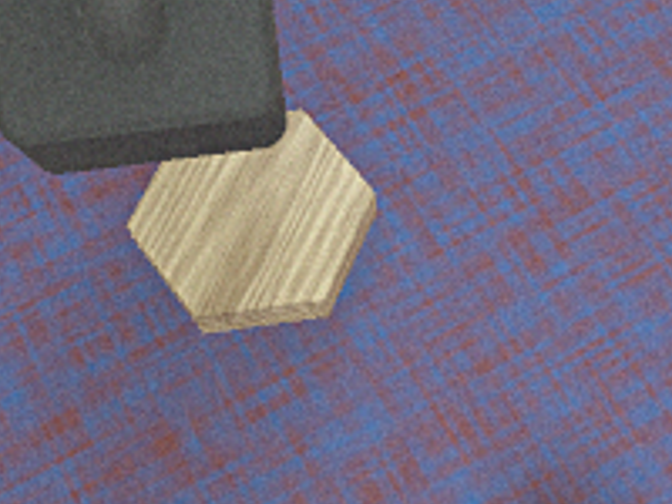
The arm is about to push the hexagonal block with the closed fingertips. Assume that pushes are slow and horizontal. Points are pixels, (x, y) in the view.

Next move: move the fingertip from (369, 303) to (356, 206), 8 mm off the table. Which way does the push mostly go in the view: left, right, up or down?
up

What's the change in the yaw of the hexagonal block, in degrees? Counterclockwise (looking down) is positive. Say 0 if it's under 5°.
17
